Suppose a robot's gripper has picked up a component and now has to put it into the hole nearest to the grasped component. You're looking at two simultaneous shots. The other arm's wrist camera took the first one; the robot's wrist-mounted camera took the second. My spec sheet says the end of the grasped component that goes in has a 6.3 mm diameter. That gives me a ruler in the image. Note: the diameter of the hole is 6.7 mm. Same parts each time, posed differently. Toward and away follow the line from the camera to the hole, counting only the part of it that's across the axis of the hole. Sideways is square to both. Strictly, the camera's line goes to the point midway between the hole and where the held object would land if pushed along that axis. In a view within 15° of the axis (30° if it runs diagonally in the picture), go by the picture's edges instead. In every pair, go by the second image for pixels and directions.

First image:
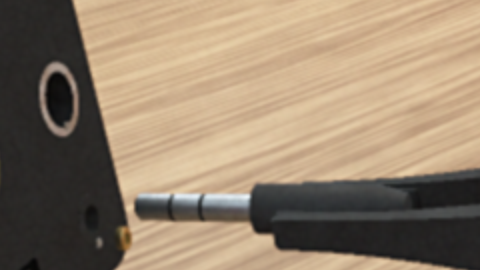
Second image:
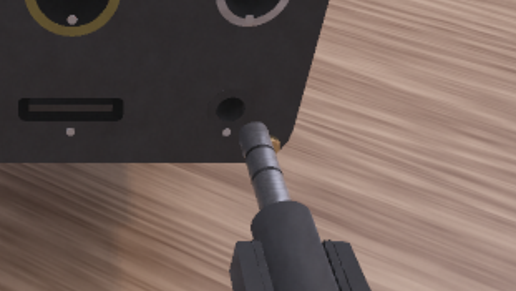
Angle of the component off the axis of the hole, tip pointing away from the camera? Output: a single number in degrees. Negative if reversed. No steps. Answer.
0
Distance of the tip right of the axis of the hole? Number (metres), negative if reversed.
0.0031
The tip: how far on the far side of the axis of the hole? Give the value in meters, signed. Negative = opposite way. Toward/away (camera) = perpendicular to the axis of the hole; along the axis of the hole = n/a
-0.0008

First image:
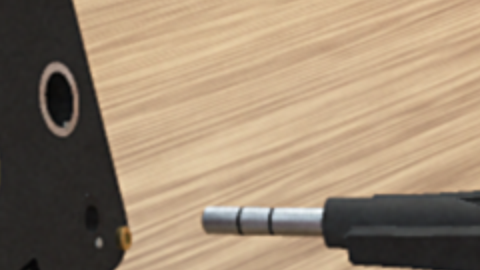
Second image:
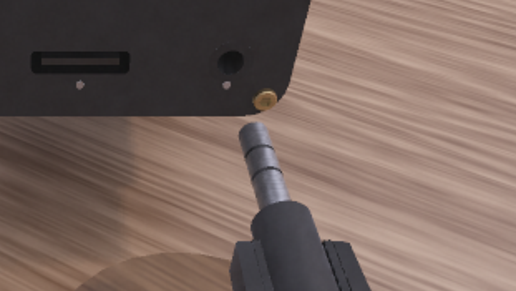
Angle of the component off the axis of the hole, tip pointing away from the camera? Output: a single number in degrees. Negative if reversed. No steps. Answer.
0
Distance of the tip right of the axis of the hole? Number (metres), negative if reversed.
0.0000
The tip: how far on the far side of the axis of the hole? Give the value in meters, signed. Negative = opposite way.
0.0000

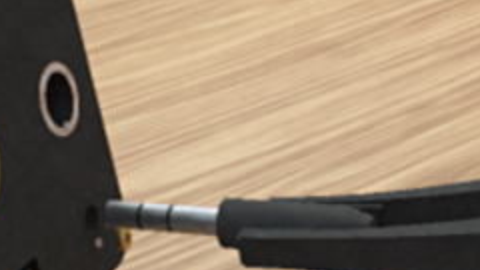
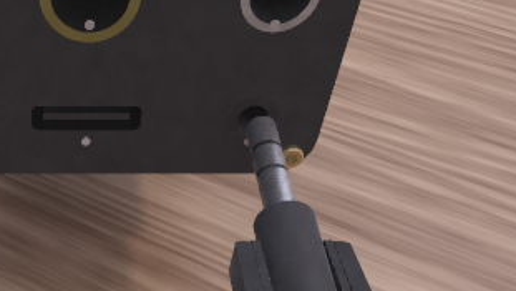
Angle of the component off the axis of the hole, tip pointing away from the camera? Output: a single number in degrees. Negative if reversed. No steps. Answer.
-2
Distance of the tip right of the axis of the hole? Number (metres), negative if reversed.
0.0009
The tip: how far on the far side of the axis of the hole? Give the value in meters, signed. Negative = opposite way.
-0.0008

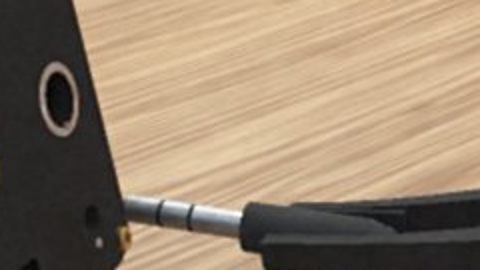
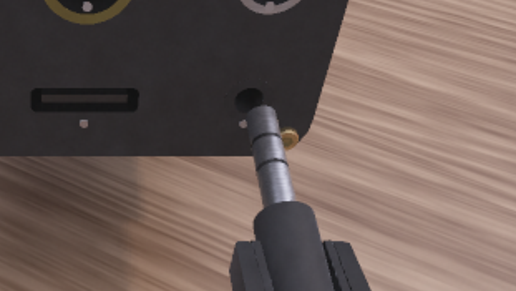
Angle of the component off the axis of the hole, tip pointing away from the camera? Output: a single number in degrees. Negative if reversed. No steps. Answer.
-7
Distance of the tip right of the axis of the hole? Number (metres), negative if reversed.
0.0014
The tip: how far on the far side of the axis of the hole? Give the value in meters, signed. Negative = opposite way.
-0.0025

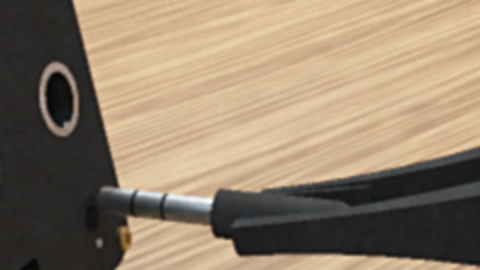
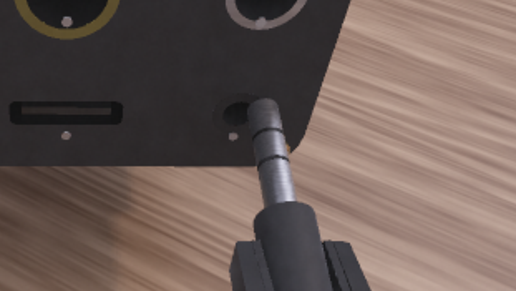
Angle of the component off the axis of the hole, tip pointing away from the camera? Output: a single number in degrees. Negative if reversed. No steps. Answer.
-5
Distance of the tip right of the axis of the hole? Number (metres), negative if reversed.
0.0051
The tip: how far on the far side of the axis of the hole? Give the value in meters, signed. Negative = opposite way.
-0.0011
